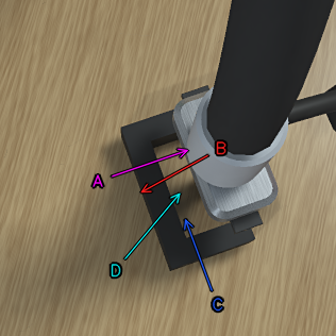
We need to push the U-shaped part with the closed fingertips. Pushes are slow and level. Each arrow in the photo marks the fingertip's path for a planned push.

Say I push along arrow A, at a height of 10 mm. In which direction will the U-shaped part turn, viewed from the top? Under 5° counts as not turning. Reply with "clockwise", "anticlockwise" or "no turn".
clockwise
